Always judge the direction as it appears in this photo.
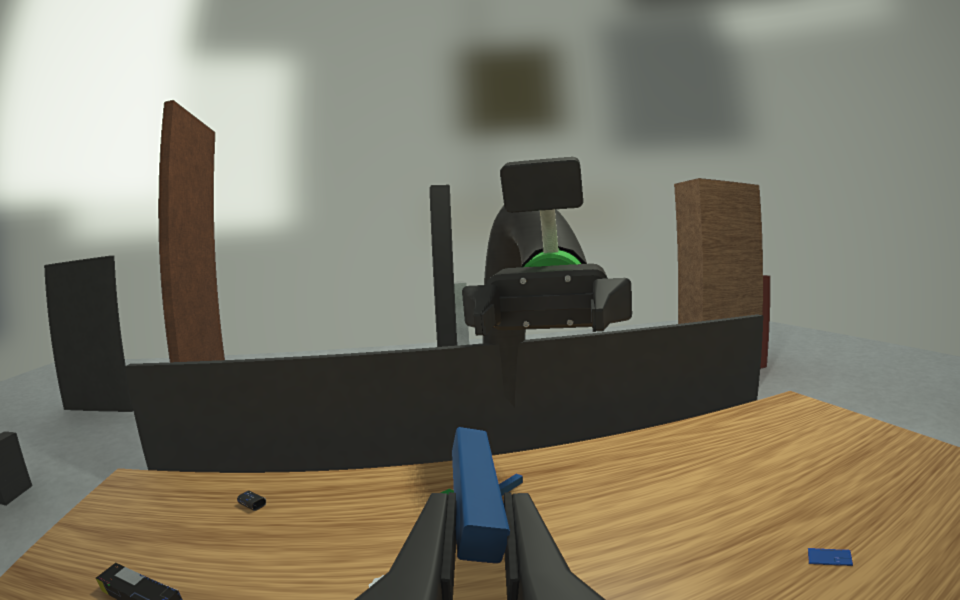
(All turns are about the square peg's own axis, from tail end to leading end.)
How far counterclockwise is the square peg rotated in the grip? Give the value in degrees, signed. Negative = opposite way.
-11

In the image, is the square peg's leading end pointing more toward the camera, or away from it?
Away

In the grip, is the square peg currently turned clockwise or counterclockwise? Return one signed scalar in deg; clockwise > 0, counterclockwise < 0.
11
